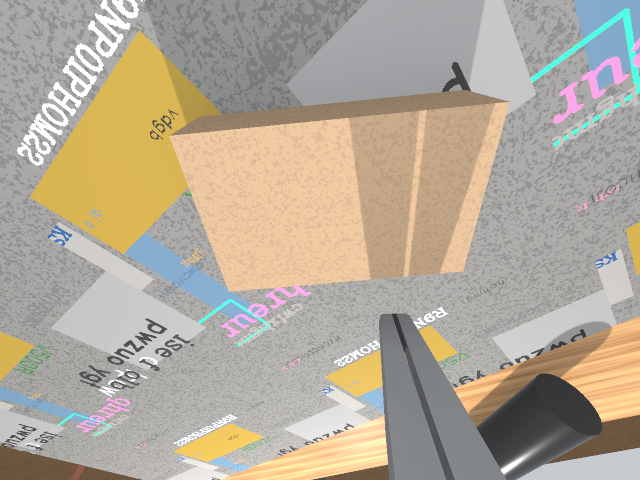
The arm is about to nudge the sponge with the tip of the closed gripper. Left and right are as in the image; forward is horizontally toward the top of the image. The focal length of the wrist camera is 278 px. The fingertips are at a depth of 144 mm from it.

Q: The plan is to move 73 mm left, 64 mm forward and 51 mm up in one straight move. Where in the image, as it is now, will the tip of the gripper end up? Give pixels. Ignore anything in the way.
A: (173, 315)

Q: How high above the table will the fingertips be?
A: 65 mm

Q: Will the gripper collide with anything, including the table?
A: No
